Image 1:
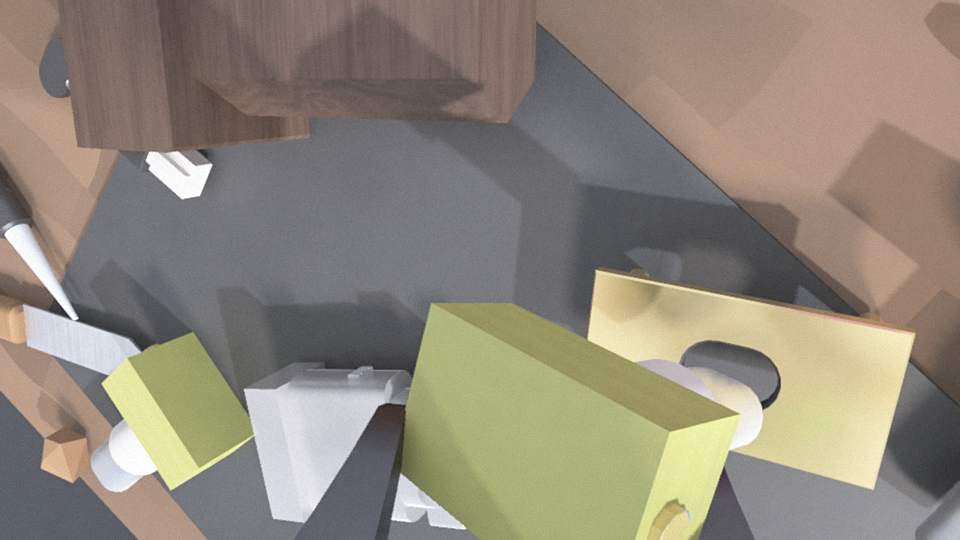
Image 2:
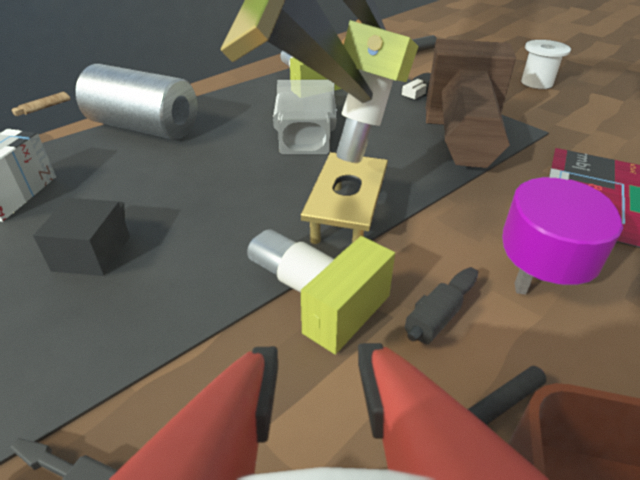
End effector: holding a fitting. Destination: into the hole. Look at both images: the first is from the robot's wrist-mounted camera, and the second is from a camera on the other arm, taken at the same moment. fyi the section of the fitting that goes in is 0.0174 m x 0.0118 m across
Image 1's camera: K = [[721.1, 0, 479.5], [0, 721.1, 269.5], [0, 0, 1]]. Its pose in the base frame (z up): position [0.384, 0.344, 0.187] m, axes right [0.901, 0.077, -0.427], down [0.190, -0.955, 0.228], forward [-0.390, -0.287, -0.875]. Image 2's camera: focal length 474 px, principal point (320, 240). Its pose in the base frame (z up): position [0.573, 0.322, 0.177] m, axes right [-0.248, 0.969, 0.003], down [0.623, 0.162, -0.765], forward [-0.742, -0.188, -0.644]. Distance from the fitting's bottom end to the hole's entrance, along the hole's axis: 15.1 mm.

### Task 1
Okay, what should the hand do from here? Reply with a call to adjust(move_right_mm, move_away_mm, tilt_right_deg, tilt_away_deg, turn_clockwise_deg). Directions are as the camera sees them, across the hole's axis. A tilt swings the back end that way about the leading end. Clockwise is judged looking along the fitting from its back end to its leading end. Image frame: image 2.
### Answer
adjust(-0.3, 0.0, -14, -19, -5)
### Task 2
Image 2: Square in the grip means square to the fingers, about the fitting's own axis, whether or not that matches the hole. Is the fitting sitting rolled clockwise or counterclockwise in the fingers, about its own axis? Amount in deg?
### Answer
13.4° clockwise
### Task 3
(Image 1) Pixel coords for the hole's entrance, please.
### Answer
(728, 376)
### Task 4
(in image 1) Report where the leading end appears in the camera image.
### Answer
(717, 405)
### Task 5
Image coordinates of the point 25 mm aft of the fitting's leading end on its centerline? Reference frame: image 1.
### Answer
(643, 421)
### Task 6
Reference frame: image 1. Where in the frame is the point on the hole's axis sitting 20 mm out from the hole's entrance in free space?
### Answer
(713, 417)
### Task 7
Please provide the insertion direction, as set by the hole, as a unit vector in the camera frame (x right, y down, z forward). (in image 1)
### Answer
[0.43, -0.23, 0.88]
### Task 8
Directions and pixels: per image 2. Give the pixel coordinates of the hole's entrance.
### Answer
(347, 184)
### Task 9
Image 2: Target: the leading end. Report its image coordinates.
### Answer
(349, 158)
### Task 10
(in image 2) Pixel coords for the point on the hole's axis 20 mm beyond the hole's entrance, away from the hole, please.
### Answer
(348, 149)
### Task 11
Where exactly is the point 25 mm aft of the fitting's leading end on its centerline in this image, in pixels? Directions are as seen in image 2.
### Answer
(364, 106)
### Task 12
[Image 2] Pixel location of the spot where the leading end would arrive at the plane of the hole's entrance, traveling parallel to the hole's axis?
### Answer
(347, 185)
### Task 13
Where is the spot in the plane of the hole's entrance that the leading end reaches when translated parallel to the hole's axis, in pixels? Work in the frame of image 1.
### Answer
(728, 375)
